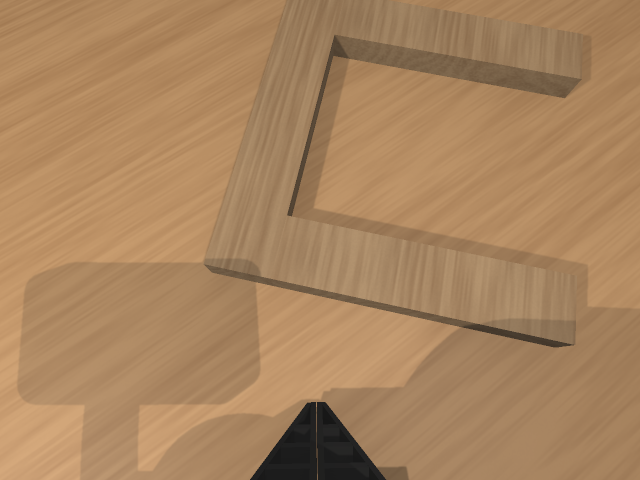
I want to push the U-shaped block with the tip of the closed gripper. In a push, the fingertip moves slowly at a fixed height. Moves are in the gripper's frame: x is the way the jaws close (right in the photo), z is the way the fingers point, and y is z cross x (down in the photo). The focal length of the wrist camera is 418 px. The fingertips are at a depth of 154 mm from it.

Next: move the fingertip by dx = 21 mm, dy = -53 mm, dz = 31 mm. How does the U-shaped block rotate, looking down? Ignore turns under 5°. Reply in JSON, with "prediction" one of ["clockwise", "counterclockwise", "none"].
{"prediction": "none"}
